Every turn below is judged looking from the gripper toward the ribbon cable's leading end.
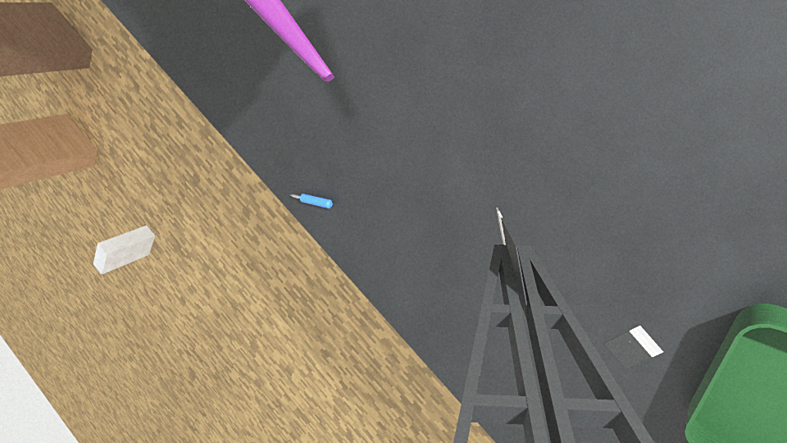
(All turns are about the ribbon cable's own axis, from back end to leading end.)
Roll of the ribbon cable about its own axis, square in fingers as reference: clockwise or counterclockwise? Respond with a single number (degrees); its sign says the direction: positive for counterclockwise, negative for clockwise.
15
